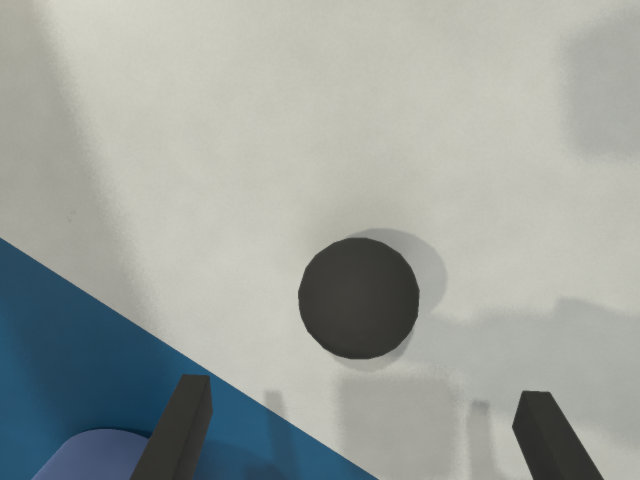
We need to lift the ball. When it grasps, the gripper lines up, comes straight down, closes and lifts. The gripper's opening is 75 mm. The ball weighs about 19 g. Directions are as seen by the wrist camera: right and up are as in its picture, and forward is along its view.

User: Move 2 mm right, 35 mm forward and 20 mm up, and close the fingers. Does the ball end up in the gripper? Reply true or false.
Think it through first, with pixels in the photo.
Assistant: Open fingertips: (241, 298) and (477, 309)
Their height above the table: 22 mm
Way in: clear.
The fingers overlap it by 17 mm from their tips.
Width at the pads: 37 mm
Once gripped, the pads press on it about 10° from head-on.
Weight: about 19 g
Center of mass: (358, 297), 1 mm horizontally from the middle of where it's gripped
The pads can hold that.
Answer: true

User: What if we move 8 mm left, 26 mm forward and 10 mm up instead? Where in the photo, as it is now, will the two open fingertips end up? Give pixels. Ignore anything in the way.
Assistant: (204, 333) and (453, 345)

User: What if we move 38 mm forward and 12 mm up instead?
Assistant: (237, 321) and (468, 331)

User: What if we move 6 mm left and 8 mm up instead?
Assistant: (186, 361) and (491, 376)
